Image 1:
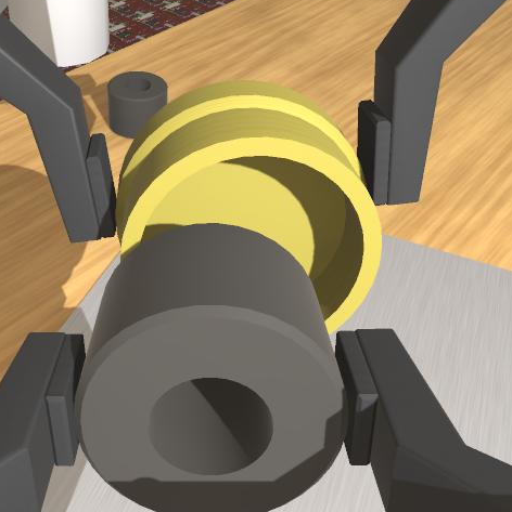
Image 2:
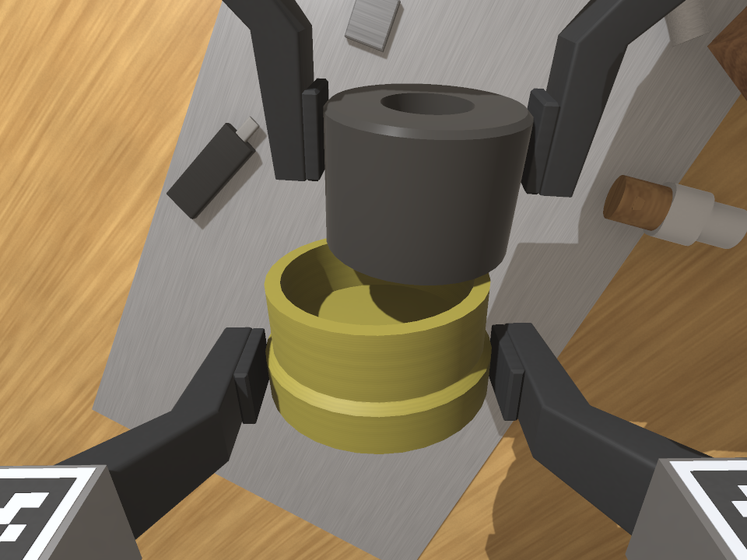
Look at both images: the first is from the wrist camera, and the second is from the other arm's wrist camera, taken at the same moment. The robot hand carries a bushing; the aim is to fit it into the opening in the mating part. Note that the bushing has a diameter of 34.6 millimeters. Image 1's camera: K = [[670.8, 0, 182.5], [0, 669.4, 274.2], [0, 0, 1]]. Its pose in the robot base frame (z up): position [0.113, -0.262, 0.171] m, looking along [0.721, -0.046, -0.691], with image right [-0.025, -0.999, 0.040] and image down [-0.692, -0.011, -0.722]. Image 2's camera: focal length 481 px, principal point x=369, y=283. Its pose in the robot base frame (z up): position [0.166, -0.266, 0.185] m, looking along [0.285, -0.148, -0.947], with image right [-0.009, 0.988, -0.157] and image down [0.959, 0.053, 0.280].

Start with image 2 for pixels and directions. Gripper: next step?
Swing the bushing's rear end 3.1° to the left and 5.0° further from the camera, pivoting on its leading end. Shift the bushing 7.2 mm to the left and 8.7 mm nearer to the camera. Then push it straight in.
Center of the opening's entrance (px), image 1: x=251, y=261
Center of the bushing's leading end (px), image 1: x=208, y=323
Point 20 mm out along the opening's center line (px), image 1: x=269, y=340
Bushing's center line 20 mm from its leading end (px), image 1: x=210, y=403
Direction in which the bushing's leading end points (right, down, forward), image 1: [0.03, -0.46, 0.89]
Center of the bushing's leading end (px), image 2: x=415, y=236
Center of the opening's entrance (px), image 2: x=376, y=273
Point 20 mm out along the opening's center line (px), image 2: x=374, y=163
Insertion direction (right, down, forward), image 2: [0.02, 0.88, 0.47]
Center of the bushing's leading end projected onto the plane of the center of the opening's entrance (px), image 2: x=415, y=253
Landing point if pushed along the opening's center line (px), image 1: x=207, y=310
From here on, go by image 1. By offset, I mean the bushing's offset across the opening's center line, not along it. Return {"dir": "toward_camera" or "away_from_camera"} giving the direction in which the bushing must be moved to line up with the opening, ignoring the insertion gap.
{"dir": "toward_camera"}
